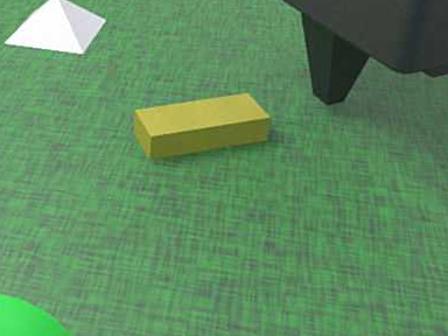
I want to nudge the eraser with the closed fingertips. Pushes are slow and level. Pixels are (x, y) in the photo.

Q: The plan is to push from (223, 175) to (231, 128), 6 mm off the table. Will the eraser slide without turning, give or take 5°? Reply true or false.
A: false
